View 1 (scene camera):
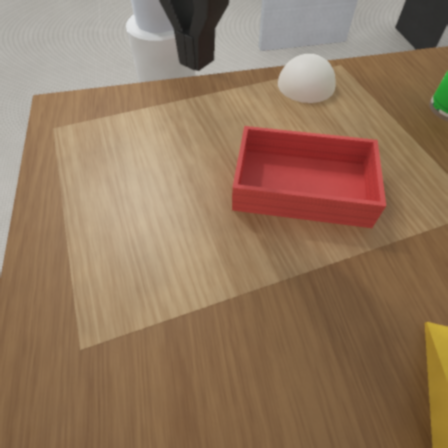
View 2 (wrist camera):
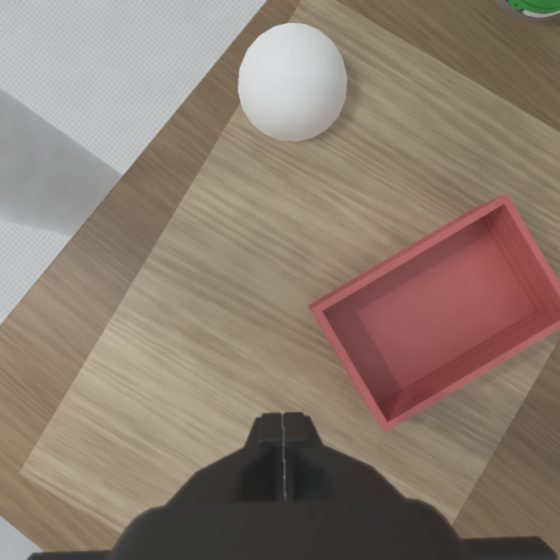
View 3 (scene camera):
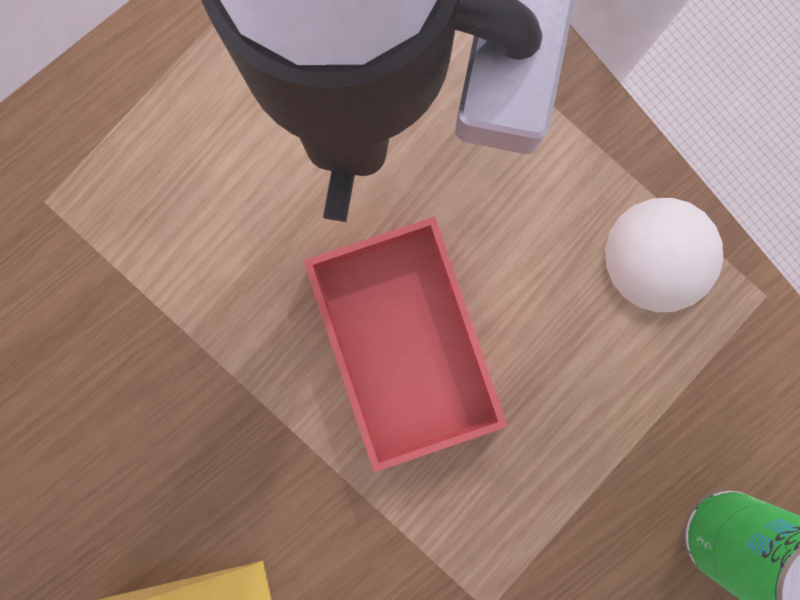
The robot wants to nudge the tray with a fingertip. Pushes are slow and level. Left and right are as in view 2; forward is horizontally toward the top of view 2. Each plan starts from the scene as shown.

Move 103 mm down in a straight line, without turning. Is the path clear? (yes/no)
yes

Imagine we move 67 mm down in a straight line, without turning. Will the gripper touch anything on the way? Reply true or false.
false

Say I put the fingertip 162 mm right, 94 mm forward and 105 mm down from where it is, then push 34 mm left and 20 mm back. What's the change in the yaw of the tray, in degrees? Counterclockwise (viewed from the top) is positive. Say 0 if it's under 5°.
0

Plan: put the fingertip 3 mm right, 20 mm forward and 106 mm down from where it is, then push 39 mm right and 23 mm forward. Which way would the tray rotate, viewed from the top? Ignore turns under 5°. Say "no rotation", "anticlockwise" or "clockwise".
clockwise

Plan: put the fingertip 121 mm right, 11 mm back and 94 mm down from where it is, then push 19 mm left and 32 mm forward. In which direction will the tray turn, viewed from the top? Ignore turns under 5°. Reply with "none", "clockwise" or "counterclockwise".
none
